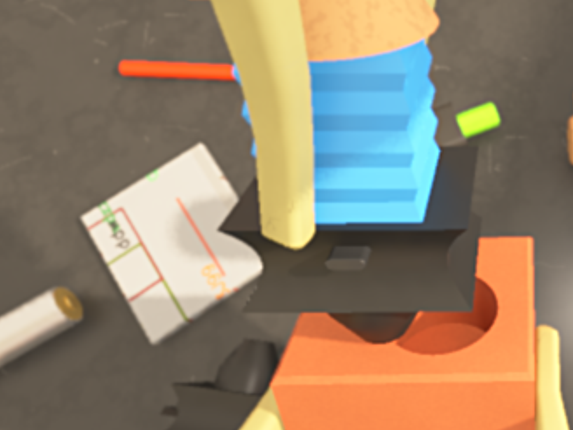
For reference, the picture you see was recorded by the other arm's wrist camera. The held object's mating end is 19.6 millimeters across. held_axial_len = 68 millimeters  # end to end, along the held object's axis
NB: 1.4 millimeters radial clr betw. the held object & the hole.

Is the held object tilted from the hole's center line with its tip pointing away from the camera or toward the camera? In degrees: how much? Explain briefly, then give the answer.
If it were straight, the held object would be seen about 45° from end-on
It's seen about 47° from end-on
Its tail end leans 47 - 45 = 2° away from the camera, so its tip points toward the camera
So: toward, 2 degrees

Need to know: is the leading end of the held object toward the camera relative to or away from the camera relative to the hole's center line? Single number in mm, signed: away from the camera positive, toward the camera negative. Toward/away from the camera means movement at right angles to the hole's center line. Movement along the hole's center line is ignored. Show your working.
Tip at (383, 325), hole at (440, 309)
Gap along the axis ≈ 0.3 mm
Pushed straight in, it lands at (384, 326)
Its miss has a component of 5.8 px toward the camera
Scale that way ≈ 3.79 px/mm
Offset = 5.8 / 3.79 = 1.5 mm
So: -1.5

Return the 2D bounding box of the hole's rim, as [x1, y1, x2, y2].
[381, 270, 498, 354]

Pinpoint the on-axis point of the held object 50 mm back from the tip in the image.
(345, 76)

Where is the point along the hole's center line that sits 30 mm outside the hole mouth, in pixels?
(425, 179)

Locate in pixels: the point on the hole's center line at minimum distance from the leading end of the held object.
(440, 308)

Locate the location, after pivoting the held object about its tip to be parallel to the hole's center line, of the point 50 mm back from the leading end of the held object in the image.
(339, 80)
